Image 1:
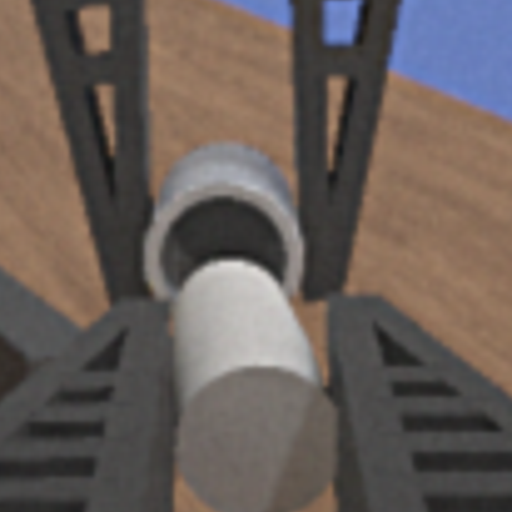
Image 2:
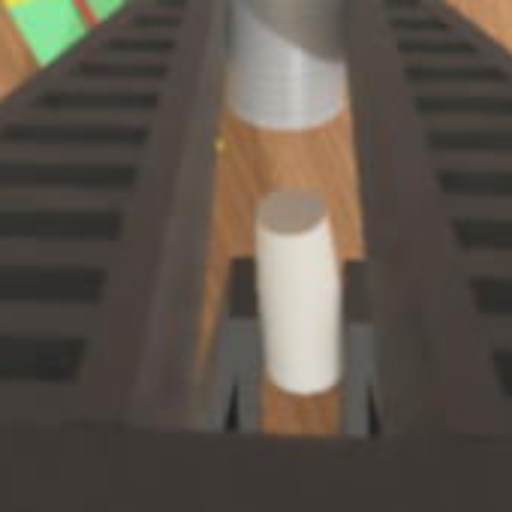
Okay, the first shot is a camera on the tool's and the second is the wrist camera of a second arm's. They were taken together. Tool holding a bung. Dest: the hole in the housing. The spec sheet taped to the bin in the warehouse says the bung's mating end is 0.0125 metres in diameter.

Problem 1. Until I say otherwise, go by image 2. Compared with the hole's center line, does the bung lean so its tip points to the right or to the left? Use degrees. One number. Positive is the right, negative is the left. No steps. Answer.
-4
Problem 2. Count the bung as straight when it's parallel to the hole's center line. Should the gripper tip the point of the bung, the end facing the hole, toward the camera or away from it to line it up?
Away from it
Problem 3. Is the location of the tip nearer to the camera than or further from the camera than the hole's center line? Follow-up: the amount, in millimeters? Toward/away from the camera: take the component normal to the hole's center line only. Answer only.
1.6 mm further
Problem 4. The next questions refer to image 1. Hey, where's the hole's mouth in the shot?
(223, 259)
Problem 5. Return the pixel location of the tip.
(230, 313)
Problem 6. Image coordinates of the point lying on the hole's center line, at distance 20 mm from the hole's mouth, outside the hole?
(222, 298)
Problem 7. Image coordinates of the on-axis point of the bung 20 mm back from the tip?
(248, 395)
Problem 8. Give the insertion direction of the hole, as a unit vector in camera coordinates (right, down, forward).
[0.09, -0.13, 0.99]
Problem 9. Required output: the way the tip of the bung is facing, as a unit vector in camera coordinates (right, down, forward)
[0.01, -0.26, 0.96]
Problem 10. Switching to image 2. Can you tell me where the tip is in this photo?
(290, 211)
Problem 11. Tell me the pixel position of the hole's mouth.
(285, 101)
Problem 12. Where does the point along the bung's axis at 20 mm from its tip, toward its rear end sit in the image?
(300, 311)
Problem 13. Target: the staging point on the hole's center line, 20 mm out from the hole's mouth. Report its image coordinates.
(285, 223)
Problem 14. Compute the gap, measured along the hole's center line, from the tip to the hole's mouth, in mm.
19.1
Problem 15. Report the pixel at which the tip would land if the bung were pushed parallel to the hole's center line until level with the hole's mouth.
(290, 95)
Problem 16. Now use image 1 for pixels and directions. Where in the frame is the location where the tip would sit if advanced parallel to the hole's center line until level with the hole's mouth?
(230, 275)
